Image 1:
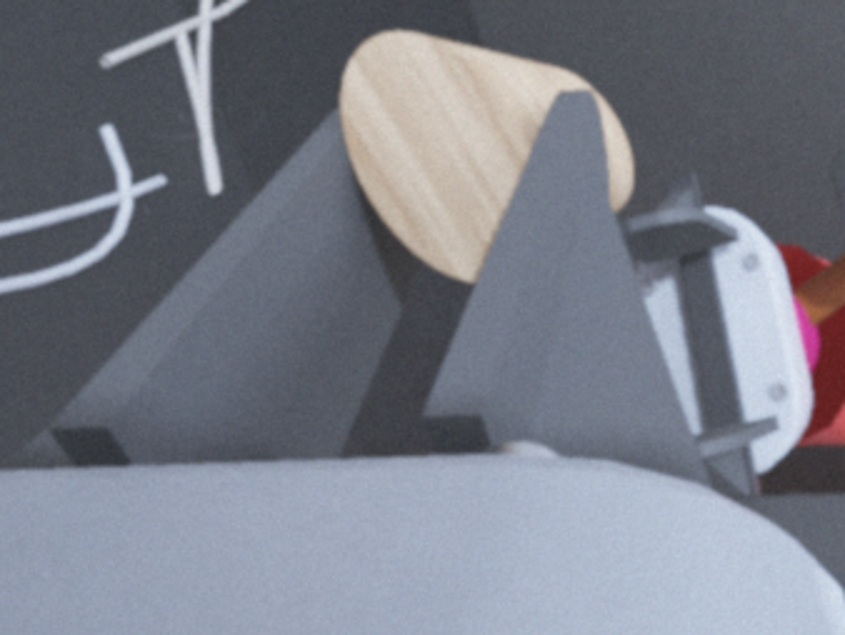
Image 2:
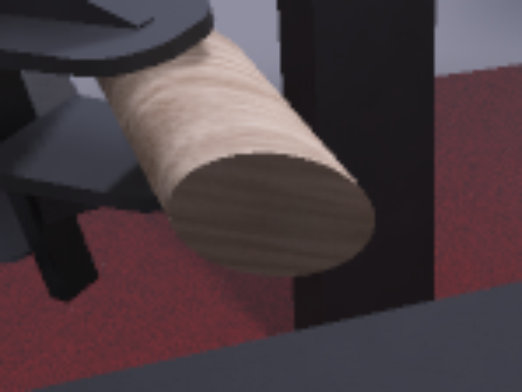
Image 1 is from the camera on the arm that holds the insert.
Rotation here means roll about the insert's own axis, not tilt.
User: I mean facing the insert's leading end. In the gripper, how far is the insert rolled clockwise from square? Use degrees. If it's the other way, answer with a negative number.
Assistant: 30
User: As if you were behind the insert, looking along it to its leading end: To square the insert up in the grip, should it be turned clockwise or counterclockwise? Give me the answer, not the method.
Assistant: clockwise
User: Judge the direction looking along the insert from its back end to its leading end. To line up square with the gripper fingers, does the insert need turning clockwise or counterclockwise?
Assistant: clockwise
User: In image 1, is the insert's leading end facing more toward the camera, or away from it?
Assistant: away
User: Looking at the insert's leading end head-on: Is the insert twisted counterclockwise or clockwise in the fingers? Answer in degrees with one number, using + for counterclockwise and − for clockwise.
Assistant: -30
